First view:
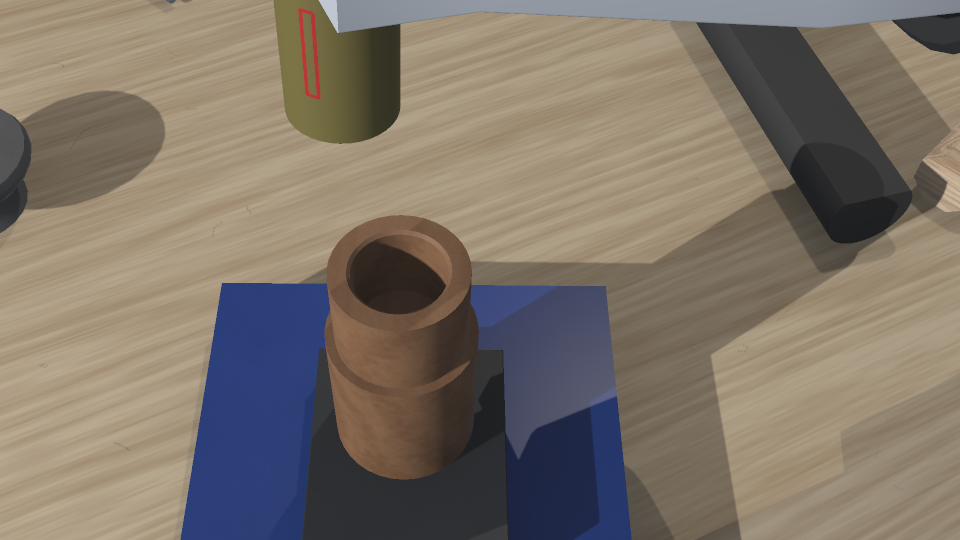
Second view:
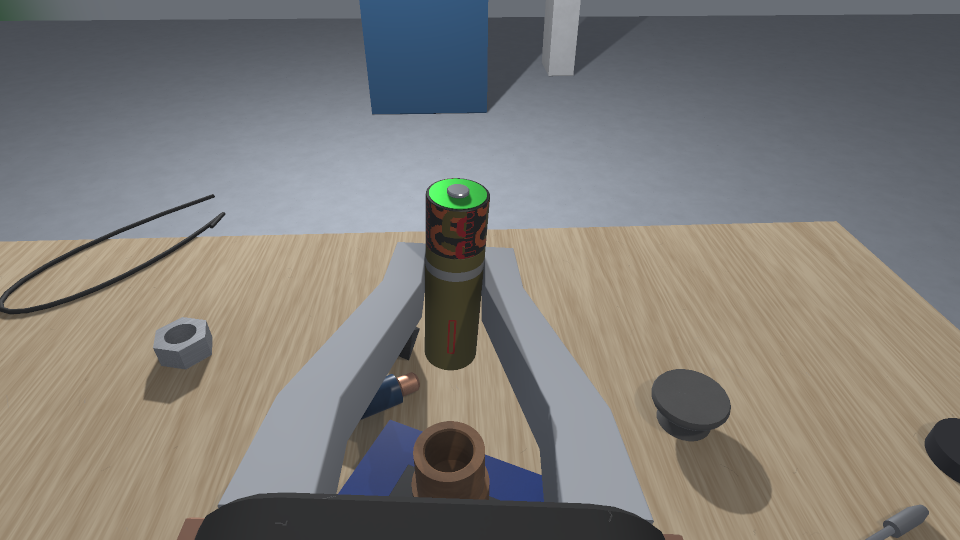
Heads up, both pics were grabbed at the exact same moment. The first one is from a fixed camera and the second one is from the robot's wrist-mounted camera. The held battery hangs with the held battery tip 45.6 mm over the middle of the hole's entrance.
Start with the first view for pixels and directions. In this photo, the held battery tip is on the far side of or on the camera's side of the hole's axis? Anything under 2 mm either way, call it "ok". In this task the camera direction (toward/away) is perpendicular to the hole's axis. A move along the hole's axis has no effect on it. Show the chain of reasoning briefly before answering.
The first view: tip at [343, 107], hole at [399, 270]
The second view: tip at [450, 351], hole at [449, 449]
Let g be the gap along the axis, d the offset away from the first view's camera, and s the offset to the right in the first view
s ≈ -7.8 mm
In the first view it looks 26.5 mm out along the axis: 0.6 g + 0.8 d + 0.02 s = 26.5
In the second view it looks 33.2 mm out along the axis: 0.59 g - 0.31 d - 0.74 s = 33.2
Solving: g = 45.9 mm, d = -1.1 mm
=> ok
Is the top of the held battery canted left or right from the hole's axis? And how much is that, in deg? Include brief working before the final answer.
Tip at [343, 107]
10 mm back along its center line: [340, 56]
If it were straight, that would be at [338, 59]
The difference has a component of 1.9 px right
At about 6.61 px/mm, that's 1.9 / 6.61 = 0.3 mm
Its top leans asin(0.3 / 10) = 2° that way, so its tip points left
=> Right, 2°
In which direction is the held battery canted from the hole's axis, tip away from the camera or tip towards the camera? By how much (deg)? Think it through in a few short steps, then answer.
Tip at [343, 107]
10 mm back along its center line: [340, 56]
If it were straight, that would be at [338, 59]
The difference has a component of 3.4 px away from the camera
At about 4.46 px/mm, that's 3.4 / 4.46 = 0.8 mm
Its top leans asin(0.8 / 10) = 5° that way, so its tip points towards the camera
=> Towards, 5°
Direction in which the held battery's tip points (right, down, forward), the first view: [-0.05, 0.66, 0.75]
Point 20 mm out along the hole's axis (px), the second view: [447, 416]
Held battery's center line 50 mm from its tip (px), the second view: [456, 236]
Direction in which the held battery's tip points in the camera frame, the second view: [-0.07, 0.78, 0.62]
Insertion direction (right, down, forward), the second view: [0.00, 0.81, 0.58]
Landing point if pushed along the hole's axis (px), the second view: [453, 433]
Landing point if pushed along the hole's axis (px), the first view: [359, 277]
